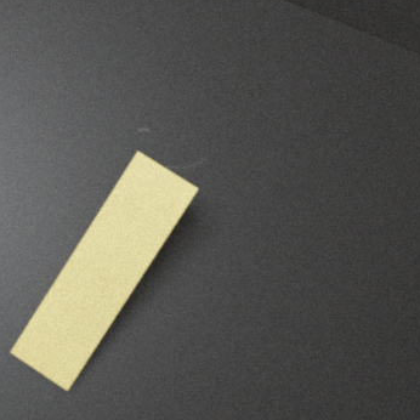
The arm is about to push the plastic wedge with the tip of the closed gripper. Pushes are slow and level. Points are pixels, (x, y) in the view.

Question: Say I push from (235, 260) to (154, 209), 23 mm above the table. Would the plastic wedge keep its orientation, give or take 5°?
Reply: No
